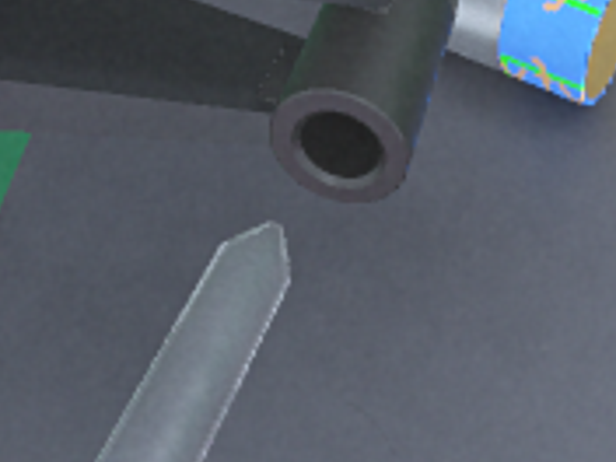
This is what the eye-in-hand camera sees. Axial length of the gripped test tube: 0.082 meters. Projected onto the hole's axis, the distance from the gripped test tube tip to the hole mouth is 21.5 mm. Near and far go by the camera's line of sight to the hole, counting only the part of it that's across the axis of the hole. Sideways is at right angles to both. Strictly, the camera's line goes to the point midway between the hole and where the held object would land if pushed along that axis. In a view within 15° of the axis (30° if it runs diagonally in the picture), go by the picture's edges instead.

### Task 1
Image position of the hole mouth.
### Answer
(338, 150)
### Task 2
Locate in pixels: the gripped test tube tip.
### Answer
(274, 229)
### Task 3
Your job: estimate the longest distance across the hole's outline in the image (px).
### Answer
85
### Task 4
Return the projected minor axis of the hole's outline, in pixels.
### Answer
61
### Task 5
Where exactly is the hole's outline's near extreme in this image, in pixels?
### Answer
(350, 121)
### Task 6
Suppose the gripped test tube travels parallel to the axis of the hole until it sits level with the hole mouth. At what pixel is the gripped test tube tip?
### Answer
(314, 130)
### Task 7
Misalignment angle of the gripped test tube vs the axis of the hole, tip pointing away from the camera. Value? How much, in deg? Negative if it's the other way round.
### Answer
+4.7
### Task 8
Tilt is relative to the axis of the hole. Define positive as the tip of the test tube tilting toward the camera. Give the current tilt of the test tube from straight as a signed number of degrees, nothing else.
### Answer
-4.7
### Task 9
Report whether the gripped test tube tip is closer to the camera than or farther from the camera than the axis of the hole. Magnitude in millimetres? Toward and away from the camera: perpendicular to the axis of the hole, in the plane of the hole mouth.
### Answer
2 mm closer
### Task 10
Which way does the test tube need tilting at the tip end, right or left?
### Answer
Left
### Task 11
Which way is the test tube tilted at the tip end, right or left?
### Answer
Right
